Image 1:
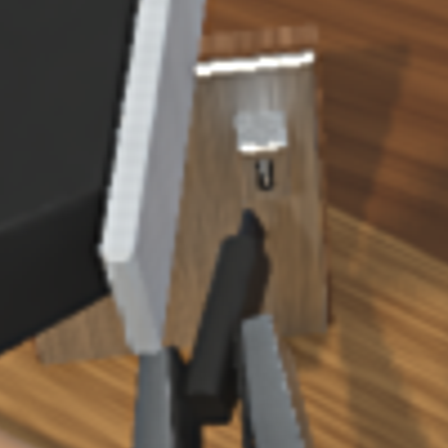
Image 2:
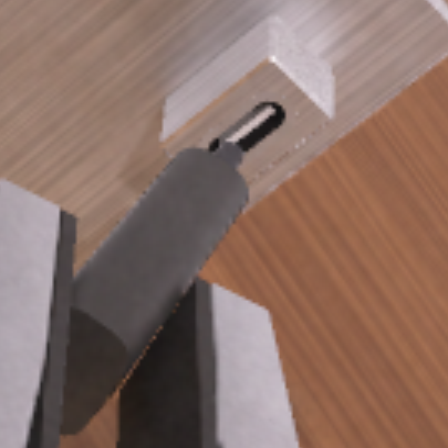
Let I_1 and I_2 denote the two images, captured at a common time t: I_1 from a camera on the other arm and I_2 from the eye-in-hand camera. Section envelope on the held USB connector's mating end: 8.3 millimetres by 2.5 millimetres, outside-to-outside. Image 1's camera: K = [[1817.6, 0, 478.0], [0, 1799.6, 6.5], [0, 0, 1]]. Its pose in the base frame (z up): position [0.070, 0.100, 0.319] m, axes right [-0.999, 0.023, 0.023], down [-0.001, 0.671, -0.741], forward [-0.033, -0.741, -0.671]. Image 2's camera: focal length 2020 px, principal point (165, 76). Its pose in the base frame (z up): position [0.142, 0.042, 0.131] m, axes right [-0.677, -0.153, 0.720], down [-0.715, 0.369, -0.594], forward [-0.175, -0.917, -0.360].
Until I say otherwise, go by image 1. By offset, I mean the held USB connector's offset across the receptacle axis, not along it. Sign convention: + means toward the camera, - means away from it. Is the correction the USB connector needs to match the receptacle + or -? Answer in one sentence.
The correction is +.
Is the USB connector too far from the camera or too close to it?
Too far from the camera, by 1.0 mm.
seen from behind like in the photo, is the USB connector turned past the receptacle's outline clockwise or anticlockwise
anticlockwise
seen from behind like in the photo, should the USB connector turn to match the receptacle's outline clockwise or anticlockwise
clockwise
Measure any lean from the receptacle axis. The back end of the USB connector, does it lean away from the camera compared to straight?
Yes
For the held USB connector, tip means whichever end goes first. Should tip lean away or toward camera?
away
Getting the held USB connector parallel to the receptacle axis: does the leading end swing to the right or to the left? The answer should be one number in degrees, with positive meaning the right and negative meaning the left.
-16
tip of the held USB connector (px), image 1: (254, 222)
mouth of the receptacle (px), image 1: (265, 174)
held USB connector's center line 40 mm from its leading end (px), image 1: (207, 407)
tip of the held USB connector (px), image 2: (214, 177)
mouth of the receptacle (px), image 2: (246, 133)
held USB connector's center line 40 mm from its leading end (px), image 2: (68, 369)
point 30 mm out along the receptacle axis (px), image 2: (239, 311)
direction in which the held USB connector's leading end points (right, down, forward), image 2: [0.29, -0.30, 0.91]
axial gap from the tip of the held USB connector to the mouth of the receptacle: 10.7 mm
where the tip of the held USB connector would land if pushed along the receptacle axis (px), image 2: (218, 120)
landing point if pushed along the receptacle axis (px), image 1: (250, 179)
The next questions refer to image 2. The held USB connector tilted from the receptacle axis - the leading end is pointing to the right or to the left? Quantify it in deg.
right, 14 degrees
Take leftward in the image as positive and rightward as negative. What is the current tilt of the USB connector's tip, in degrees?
-14°
